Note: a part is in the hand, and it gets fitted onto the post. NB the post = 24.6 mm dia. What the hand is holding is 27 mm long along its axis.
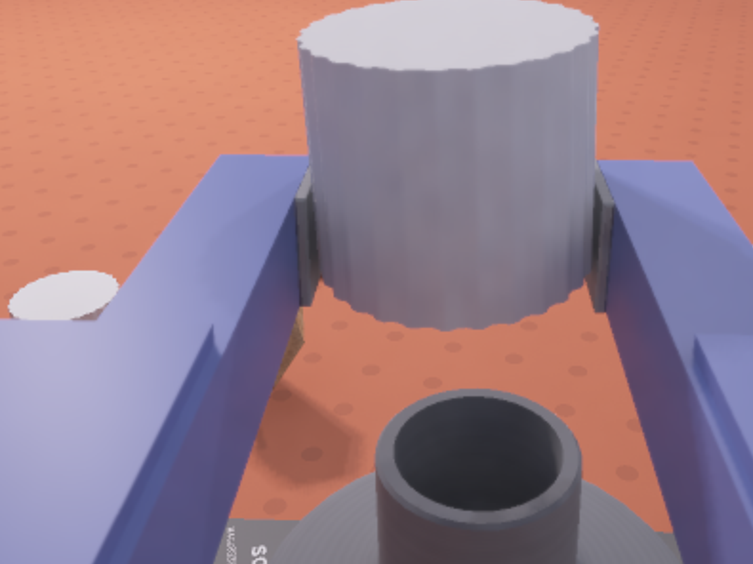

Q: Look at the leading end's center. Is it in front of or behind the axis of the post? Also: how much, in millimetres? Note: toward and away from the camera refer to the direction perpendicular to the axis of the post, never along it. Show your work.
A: Leading end at [455, 254], post at [478, 448]
Gap along the axis ≈ 22.6 mm
Pushed straight on, it lands at [455, 415]
Its miss has a component of 32.2 px away from the viewer
Scale that way ≈ 5.37 px/mm
Offset = 32.2 / 5.37 = 6.0 mm
Answer: Behind, 6.0 mm
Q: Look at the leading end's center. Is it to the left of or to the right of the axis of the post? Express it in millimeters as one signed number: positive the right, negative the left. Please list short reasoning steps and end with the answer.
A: Leading end at [455, 254], post at [478, 448]
Gap along the axis ≈ 22.6 mm
Pushed straight on, it lands at [455, 415]
Its miss has a component of 23.2 px to the left
Scale that way ≈ 8.19 px/mm
Offset = 23.2 / 8.19 = 2.8 mm
Answer: -2.8
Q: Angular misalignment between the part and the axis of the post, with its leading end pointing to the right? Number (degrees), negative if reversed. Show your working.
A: Leading end at [455, 254]
20 mm back along its center line: [449, 91]
If it were straight, that would be at [455, 90]
The difference has a component of 5.8 px to the left
At about 9.23 px/mm, that's 5.8 / 9.23 = 0.6 mm
Its rear end leans asin(0.6 / 20) = 2° that way, so its leading end points to the right
Answer: 2
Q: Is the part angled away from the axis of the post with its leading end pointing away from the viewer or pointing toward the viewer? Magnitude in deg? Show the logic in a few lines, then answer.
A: Leading end at [455, 254]
20 mm back along its center line: [449, 91]
If it were straight, that would be at [455, 90]
The difference has a component of 1.2 px toward the viewer
At about 2.66 px/mm, that's 1.2 / 2.66 = 0.5 mm
Its rear end leans asin(0.5 / 20) = 1° that way, so its leading end points away from the viewer
Answer: Away, 1°
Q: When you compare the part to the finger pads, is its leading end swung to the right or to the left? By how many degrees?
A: Right, 3°
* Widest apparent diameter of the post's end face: 200 px
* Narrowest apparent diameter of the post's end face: 134 px
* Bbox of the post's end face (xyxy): [378, 388, 578, 523]
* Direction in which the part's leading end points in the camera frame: [0.04, 0.93, 0.36]
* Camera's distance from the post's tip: 10.9 cm
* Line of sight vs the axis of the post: 50°
